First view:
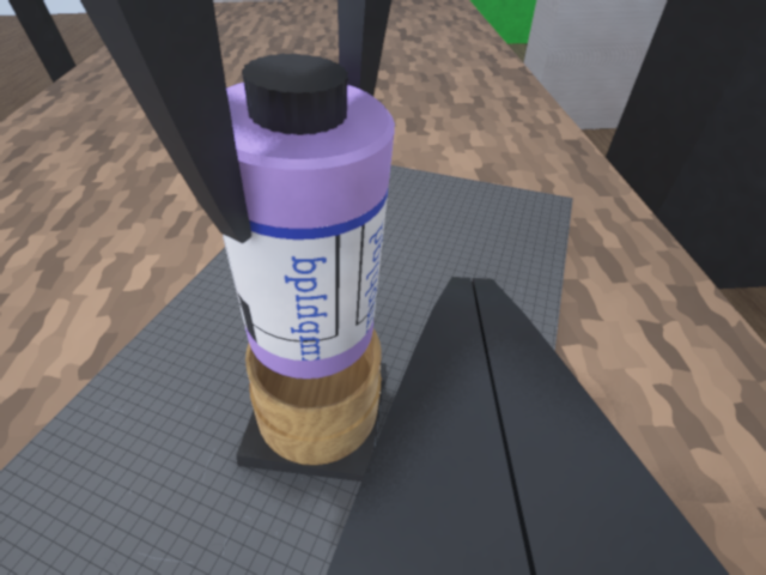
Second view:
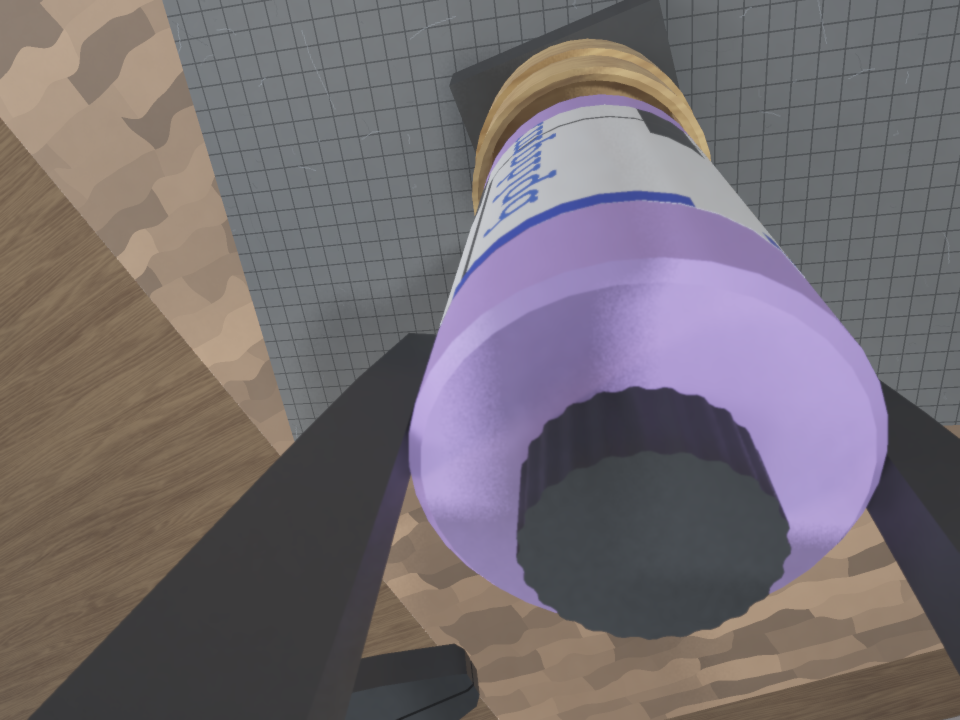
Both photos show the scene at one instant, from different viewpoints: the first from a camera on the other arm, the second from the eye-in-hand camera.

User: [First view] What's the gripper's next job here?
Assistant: It's lined up and straight, so slide it straight in.
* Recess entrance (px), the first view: (314, 350)
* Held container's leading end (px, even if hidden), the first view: (311, 327)
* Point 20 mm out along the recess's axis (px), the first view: (313, 327)
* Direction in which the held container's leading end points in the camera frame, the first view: [-0.09, 0.69, 0.72]
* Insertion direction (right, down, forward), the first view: [-0.08, 0.69, 0.72]
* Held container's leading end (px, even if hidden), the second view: (593, 212)
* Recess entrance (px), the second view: (589, 195)
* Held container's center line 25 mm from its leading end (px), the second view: (599, 245)
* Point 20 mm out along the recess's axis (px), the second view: (593, 217)
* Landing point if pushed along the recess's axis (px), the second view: (590, 191)
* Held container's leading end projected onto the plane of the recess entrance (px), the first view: (313, 349)
